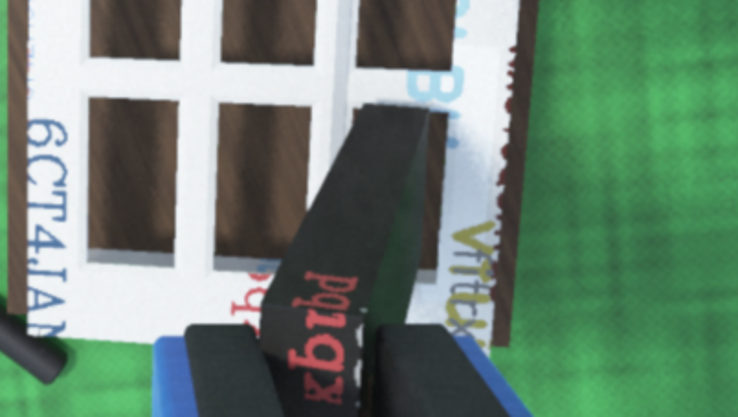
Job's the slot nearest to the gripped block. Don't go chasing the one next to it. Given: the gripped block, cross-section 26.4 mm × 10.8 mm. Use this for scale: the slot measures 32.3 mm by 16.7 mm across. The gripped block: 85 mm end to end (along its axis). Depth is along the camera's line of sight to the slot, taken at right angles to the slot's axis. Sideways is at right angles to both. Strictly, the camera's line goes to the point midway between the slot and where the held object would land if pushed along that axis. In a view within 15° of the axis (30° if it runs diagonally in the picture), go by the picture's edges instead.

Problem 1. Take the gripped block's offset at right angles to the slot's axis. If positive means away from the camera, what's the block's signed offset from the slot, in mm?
-6.2 mm

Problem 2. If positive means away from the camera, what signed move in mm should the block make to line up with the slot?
+6.2 mm

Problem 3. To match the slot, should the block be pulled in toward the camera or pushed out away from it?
Pushed out

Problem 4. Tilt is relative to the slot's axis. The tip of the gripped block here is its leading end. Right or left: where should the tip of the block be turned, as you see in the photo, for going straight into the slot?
left
